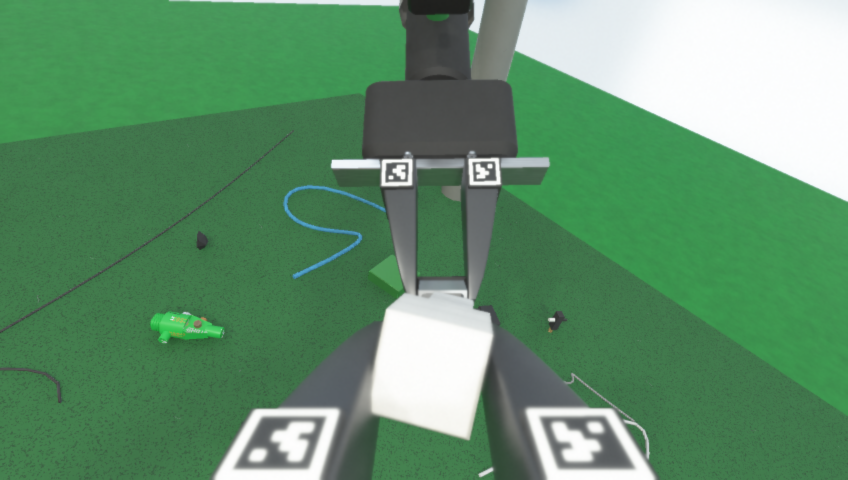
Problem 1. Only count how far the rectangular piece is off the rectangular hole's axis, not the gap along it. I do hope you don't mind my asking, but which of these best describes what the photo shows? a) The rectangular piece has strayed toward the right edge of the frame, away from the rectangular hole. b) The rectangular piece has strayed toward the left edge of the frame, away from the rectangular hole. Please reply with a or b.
a
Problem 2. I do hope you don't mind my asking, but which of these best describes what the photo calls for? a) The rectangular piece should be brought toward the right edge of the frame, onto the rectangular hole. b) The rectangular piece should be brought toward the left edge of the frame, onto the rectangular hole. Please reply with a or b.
b
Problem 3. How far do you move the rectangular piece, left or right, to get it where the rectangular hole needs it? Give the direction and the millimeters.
3.8 mm left
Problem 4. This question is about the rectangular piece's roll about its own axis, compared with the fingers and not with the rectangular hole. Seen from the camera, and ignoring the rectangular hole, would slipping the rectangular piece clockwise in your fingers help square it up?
No
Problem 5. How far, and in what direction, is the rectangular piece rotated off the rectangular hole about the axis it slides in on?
12 degrees clockwise
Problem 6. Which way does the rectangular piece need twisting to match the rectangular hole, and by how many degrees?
Counterclockwise, 12°
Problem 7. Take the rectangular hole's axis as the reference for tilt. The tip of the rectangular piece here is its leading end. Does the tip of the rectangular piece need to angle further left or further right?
Further left
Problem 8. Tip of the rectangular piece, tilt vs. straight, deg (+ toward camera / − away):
-7°
